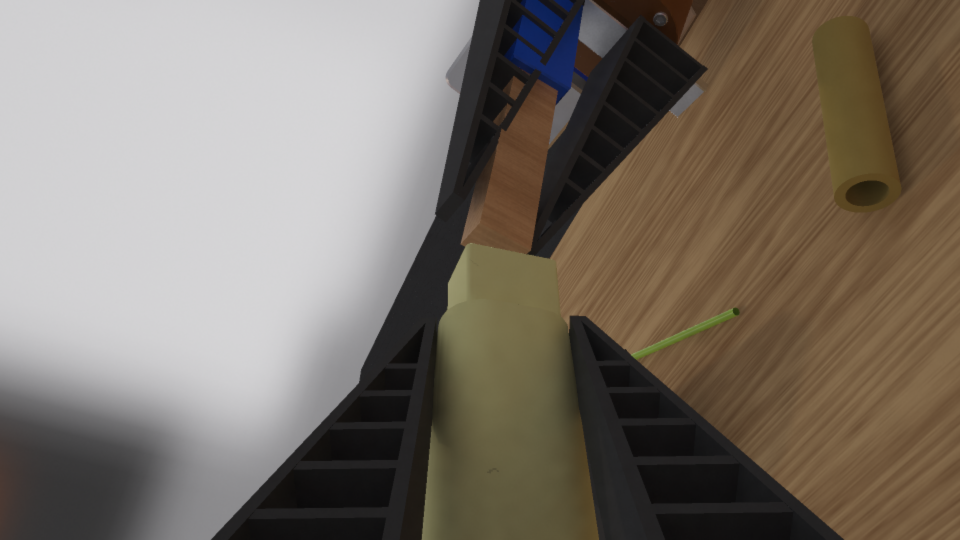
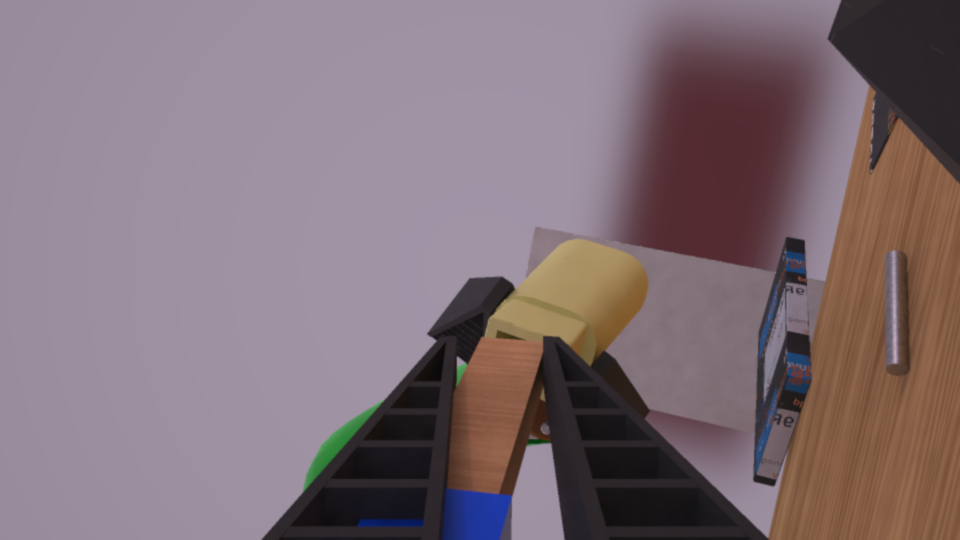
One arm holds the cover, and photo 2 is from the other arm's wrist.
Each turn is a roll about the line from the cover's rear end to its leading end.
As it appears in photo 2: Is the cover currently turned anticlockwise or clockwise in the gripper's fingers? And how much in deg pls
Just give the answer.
18° anticlockwise
